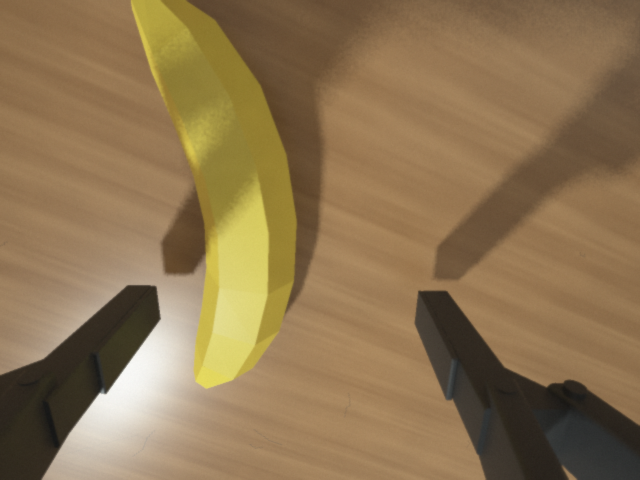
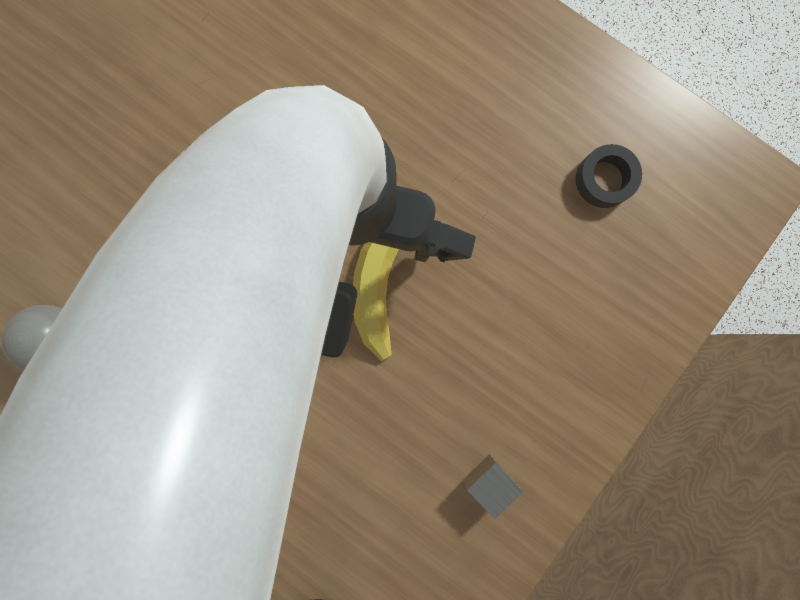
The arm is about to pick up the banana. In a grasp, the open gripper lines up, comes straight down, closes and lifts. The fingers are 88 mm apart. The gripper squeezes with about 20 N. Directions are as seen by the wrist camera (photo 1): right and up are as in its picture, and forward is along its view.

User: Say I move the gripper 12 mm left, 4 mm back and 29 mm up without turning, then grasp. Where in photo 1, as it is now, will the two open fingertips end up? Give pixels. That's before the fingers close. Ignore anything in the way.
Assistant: (119, 217) and (384, 223)

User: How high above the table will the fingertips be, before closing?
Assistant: 7 mm

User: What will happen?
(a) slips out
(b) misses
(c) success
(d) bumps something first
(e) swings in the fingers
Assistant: c

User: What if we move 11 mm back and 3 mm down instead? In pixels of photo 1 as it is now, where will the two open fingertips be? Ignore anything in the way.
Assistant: (145, 317) and (424, 322)

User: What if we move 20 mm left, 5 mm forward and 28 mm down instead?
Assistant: (108, 378) and (355, 383)
